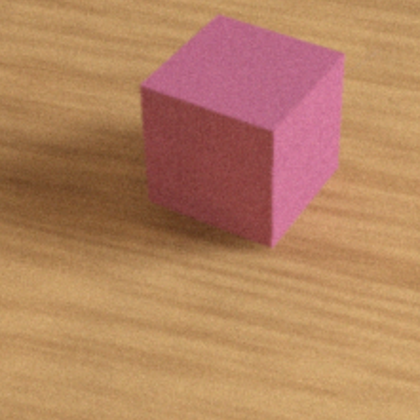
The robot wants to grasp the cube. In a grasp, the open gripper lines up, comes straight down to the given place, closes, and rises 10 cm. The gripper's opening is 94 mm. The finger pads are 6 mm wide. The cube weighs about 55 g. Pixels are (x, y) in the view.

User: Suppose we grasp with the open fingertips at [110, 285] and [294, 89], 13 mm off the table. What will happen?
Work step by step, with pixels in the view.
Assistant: Way in: clear.
The fingers overlap it by 26 mm from their tips.
Width at the pads: 38 mm
Once gripped, the pads press on it head-on.
Weight: about 55 g
Center of mass: [244, 128], 2 mm horizontally from the middle of where it's gripped
The pads can hold that.
Answer: It's held firmly, and lifts cleanly.
